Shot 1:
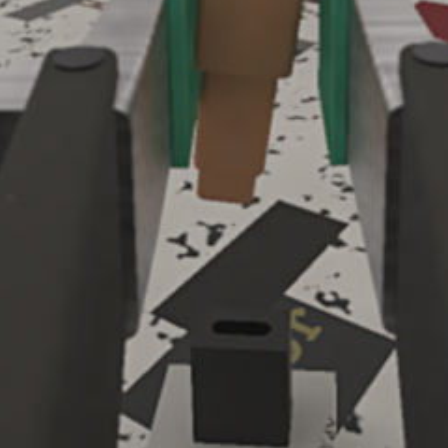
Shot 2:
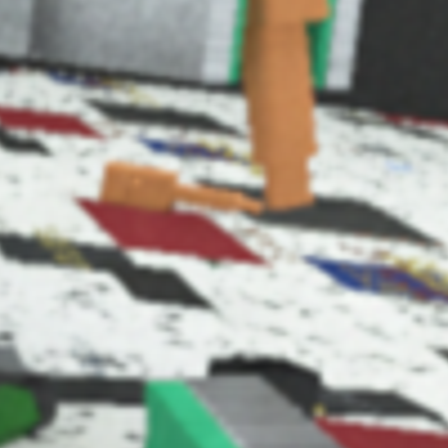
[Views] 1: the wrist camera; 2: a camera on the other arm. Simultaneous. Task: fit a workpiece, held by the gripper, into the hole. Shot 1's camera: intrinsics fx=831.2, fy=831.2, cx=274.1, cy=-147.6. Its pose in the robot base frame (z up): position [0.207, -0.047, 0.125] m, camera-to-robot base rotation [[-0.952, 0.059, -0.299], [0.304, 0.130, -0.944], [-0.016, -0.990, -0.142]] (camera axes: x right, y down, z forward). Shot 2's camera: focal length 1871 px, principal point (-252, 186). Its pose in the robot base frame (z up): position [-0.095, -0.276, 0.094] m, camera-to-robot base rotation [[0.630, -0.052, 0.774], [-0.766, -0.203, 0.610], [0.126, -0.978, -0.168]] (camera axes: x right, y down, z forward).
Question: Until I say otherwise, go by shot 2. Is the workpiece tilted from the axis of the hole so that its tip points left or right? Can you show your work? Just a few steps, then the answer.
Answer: Tip at (290, 205)
20 mm back along its center line: (276, 75)
If it were straight, that would be at (313, 76)
The difference has a component of 36.6 px left
At about 6.84 px/mm, that's 36.6 / 6.84 = 5.4 mm
Its top leans asin(5.4 / 20) = 16° that way, so its tip points right
So: right
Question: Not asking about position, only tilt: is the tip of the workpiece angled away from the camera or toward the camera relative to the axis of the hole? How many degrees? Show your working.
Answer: If it were straight, the workpiece would be seen about 82° from end-on
It's seen about 85° from end-on
Its top leans 85 - 82 = 3° away from the camera, so its tip points toward the camera
So: toward, 3°
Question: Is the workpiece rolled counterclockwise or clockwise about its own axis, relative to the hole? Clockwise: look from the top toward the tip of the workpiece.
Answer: counterclockwise
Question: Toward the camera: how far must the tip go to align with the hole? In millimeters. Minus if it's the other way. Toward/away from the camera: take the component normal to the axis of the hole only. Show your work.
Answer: Shot 2: tip at (290, 205), hole at (265, 365)
Shot 1: tip at (224, 196), hole at (241, 327)
Let g be the gap along the axis, d the offset away from shot 2's camera, and s the offset to the right in shot 2
s ≈ -0.6 mm
In shot 2 it looks 24.6 mm out along the axis: 0.98 g + 0.22 d = 24.6
In shot 1 it looks -2.2 mm across the axis (right is positive): -0.8 d - 0.59 s = -2.2
Solving: g = 24.4 mm, d = 3.2 mm
So: 3.2
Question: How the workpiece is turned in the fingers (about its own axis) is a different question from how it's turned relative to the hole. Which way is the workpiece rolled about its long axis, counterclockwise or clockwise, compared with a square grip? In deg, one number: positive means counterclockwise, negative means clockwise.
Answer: -3
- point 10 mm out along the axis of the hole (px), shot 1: (240, 271)
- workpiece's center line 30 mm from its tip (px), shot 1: (246, 34)
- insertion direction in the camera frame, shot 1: [0.02, 0.99, 0.14]
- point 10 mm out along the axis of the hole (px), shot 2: (277, 302)
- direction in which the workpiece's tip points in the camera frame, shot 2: [0.12, 0.99, 0.05]
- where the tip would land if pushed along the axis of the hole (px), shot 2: (262, 359)
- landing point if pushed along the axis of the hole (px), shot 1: (228, 339)
